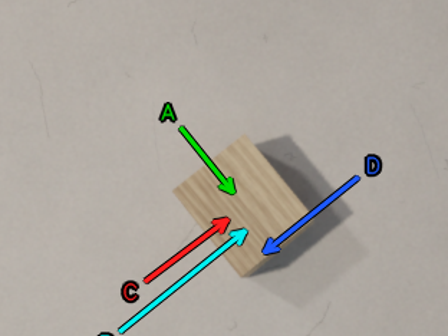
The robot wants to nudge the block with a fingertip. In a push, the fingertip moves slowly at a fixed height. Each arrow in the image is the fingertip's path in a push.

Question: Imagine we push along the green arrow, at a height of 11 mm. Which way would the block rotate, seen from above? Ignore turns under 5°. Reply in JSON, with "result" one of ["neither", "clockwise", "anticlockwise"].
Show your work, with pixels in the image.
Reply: The push goes from [181, 128] to [232, 191].
In the image, it goes mostly down.
The center of mass is at [245, 207].
The push's line passes through the center of mass.
Pushing down, through the center of mass, slides it with almost no turn.
Answer: {"result": "neither"}
